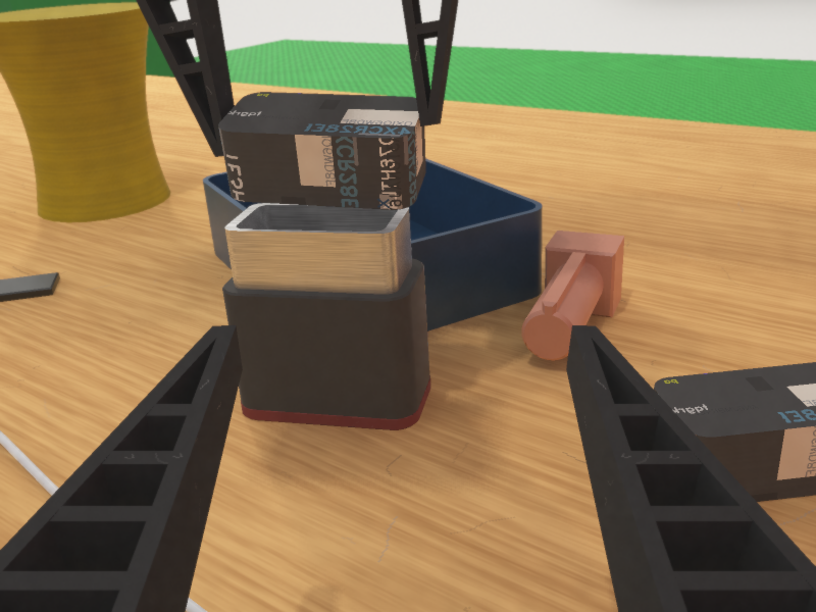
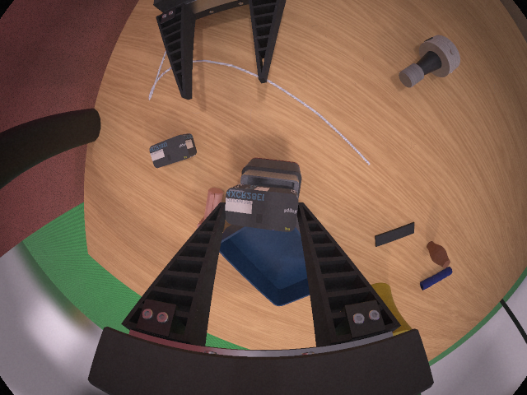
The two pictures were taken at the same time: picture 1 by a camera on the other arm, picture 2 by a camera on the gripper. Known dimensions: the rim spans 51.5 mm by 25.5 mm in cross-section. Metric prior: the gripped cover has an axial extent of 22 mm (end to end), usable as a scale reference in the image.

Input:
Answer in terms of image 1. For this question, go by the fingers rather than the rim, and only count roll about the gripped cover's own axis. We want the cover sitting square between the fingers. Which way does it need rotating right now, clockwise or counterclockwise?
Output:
It needs rotating counterclockwise, by 5°.
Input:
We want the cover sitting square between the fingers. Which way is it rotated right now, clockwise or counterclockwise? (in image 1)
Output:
Right now it's rotated clockwise, by 5°.
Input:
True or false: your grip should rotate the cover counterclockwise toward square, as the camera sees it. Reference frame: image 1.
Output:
True
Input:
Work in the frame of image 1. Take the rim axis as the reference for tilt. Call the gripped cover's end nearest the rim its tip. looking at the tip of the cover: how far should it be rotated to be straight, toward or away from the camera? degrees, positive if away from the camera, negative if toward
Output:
-11°
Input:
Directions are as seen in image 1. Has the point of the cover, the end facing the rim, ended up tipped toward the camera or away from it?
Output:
Away from it
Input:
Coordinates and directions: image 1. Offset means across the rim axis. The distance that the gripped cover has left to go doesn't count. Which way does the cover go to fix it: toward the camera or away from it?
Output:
Toward the camera, 8 mm.
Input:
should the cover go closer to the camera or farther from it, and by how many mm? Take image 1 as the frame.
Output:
closer to the camera, 8 mm
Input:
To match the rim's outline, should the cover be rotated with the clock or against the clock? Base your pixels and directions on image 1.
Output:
with
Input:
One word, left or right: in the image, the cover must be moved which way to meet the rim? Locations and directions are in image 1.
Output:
left
